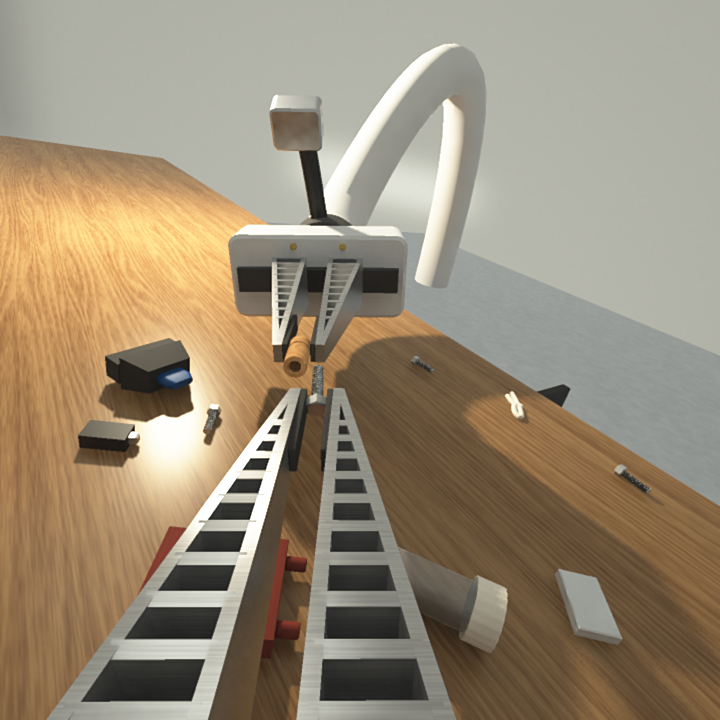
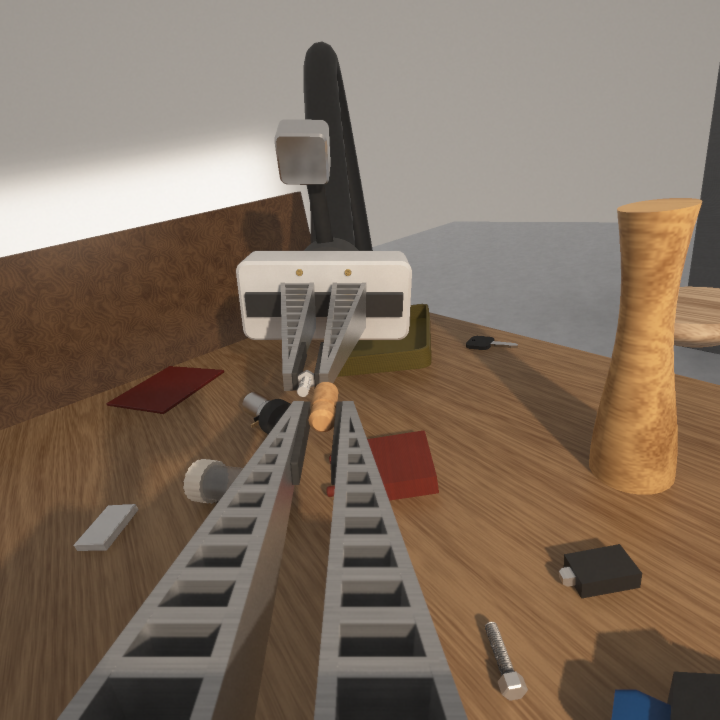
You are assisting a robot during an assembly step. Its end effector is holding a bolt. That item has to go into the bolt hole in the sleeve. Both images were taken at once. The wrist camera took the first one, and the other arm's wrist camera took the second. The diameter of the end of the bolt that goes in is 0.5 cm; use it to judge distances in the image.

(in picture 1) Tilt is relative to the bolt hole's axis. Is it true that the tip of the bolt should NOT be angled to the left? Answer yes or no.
yes
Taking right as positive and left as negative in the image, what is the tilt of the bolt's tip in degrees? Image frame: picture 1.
-5°
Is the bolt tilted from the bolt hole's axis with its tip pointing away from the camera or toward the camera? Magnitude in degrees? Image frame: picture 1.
toward, 13°
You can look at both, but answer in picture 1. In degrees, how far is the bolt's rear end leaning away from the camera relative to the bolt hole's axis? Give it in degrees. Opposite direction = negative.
13
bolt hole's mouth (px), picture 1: (294, 367)
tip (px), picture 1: (318, 368)
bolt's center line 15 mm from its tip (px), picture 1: (317, 393)
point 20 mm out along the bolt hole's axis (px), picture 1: (288, 391)
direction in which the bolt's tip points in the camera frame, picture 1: [-0.04, -0.65, 0.76]
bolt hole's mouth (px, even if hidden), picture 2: (326, 392)
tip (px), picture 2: (302, 391)
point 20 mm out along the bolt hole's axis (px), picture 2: (329, 371)
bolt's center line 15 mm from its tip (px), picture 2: (305, 383)
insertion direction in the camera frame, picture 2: [0.00, 0.43, -0.90]
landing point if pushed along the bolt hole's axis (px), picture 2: (302, 392)
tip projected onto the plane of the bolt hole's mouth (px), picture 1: (318, 368)
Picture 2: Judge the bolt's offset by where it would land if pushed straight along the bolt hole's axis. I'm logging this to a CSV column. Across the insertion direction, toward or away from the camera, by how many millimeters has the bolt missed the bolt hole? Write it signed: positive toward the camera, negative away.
-2.4
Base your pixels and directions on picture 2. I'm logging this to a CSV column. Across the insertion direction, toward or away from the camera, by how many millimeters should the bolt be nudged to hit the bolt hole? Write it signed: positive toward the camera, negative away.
2.4
